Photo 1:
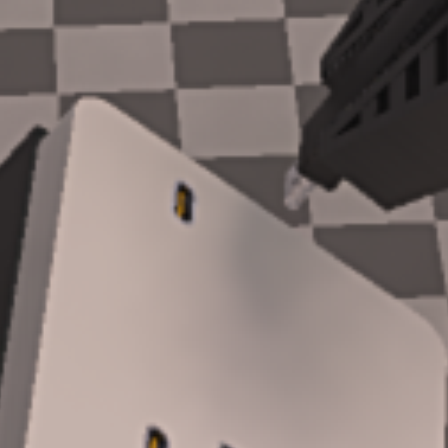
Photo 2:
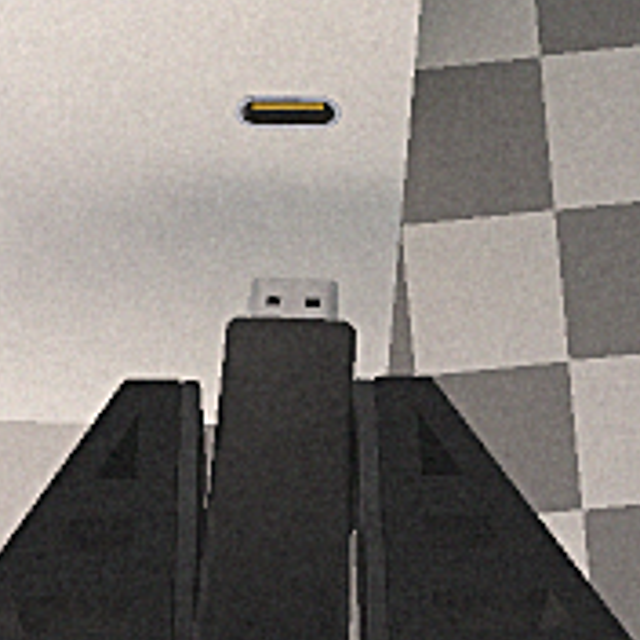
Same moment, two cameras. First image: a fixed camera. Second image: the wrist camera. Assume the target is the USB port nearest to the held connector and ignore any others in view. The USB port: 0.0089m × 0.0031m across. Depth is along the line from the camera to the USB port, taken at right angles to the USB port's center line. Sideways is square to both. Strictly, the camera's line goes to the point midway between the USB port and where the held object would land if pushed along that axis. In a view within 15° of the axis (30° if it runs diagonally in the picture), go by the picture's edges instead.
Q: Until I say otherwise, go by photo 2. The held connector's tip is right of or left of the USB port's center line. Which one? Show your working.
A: Tip at (295, 285), USB port at (287, 112)
Gap along the axis ≈ 11.3 mm
Pushed straight in, it lands at (295, 194)
Its miss has a component of 8.9 px right
Scale that way ≈ 10.29 px/mm
Offset = 8.9 / 10.29 = 0.9 mm
Final answer: Right
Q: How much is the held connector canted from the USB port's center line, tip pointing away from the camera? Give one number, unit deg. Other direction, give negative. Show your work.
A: Tip at (295, 285)
30 mm back along its center line: (276, 563)
If it were straight, that would be at (292, 584)
The difference has a component of 18.7 px toward the camera
At about 6.36 px/mm, that's 18.7 / 6.36 = 2.9 mm
Its tail end leans asin(2.9 / 30) = 6° that way, so its tip points away from the camera
Final answer: 6
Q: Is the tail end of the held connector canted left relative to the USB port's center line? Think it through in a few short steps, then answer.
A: Tip at (295, 285)
30 mm back along its center line: (276, 563)
If it were straight, that would be at (292, 584)
The difference has a component of 15.7 px left
At about 12.6 px/mm, that's 15.7 / 12.6 = 1.2 mm
Its tail end leans asin(1.2 / 30) = 2° that way, so its tip points right
Final answer: Yes
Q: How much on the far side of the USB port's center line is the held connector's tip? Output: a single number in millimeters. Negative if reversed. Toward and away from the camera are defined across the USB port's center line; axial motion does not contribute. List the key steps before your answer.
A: Photo 2: tip at (295, 285), USB port at (287, 112)
Photo 1: tip at (290, 192), USB port at (184, 202)
Let g be the gap along the axis, d the offset away from photo 2's camera, and s the offset to the right in photo 2
s ≈ 0.9 mm
In photo 2 it looks 16.2 mm out along the axis: 0.71 g + 0.7 d = 16.2
In photo 1 it looks 10.5 mm across the axis (right is positive): 0.93 d - 0.36 s = 10.5
Solving: g = 11.3 mm, d = 11.6 mm
Final answer: 11.6
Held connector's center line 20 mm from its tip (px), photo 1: (365, 101)
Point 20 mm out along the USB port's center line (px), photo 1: (266, 116)
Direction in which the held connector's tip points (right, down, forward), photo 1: [-0.51, 0.51, 0.69]
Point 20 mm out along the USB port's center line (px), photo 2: (285, 280)
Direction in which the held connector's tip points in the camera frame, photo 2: [0.06, -0.60, 0.80]
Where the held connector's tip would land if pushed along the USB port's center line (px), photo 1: (244, 239)
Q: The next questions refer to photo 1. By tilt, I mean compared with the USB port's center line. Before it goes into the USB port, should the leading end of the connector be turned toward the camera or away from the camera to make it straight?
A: toward
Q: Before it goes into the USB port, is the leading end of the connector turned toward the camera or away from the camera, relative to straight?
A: away
